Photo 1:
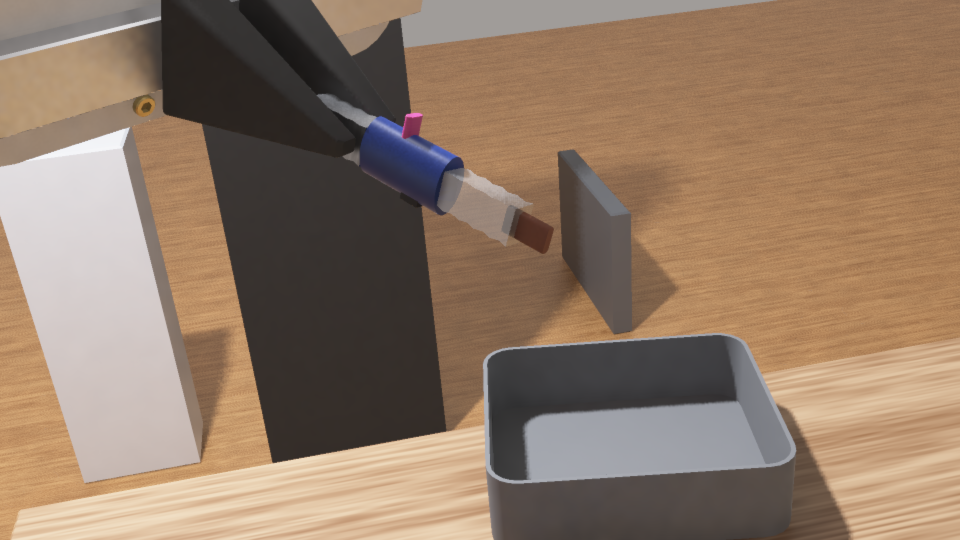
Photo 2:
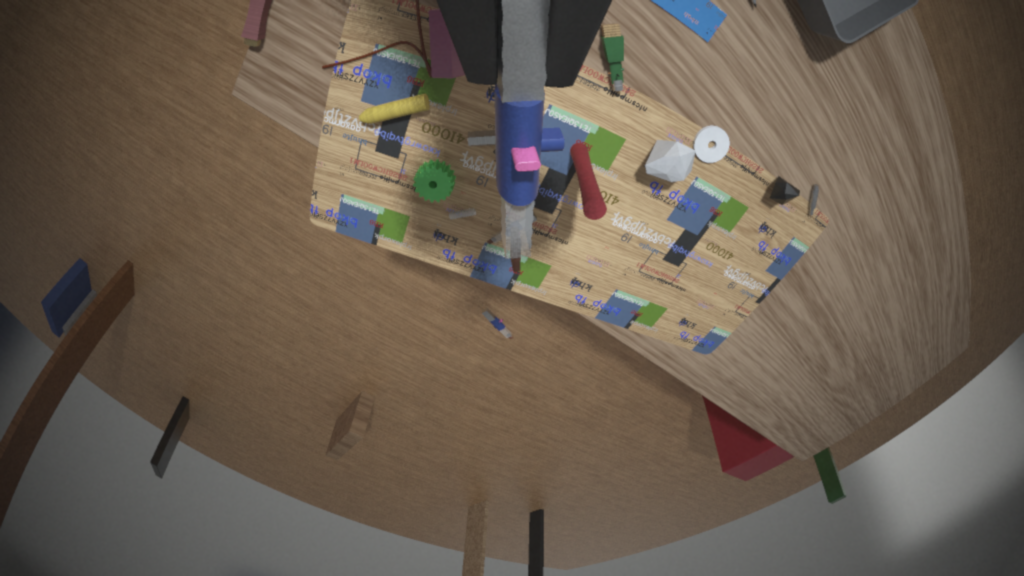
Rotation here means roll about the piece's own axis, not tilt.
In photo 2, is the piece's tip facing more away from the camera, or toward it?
Away

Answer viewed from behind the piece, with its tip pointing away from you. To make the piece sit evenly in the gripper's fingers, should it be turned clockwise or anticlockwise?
Clockwise

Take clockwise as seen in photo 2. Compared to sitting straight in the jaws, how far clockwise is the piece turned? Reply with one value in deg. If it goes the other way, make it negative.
-11
